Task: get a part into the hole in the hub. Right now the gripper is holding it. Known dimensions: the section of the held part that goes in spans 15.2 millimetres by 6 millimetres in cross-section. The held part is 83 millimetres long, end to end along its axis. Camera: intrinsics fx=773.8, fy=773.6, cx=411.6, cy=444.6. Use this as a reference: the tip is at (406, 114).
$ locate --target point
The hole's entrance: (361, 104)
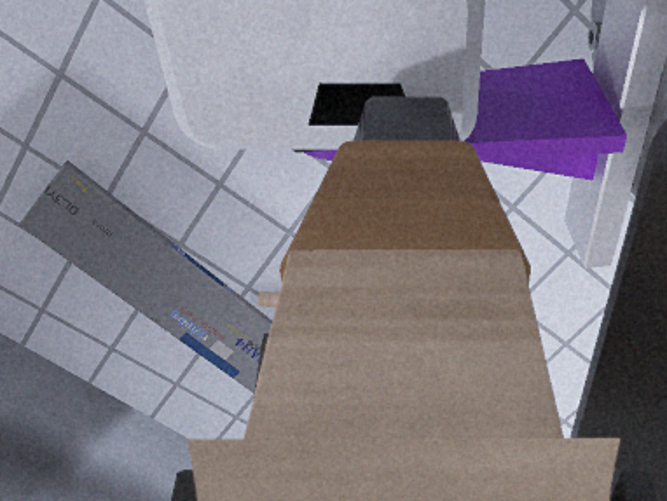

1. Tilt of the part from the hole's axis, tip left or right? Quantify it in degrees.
0°

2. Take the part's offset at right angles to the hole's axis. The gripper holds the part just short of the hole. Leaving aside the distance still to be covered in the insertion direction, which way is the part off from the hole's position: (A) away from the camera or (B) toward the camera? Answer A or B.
B

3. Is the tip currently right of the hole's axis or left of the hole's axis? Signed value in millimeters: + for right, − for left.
6.4

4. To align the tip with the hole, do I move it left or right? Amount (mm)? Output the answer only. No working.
Left, 6.4 mm

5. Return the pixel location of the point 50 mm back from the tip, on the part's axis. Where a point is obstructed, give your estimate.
(405, 392)

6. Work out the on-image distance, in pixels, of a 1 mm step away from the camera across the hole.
6.7

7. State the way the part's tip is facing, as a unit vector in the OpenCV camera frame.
[0.00, -0.81, 0.59]

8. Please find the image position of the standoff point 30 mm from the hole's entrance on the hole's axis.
(350, 243)

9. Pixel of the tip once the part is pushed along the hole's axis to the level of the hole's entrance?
(407, 102)

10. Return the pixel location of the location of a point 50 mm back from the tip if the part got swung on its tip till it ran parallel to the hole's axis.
(402, 390)

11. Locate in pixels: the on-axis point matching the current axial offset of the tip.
(360, 116)
